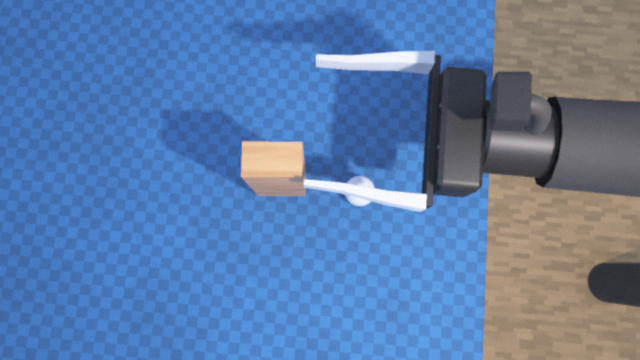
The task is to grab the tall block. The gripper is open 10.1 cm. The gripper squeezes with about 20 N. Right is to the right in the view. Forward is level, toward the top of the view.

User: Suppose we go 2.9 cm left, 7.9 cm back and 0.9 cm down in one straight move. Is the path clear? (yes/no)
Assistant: no
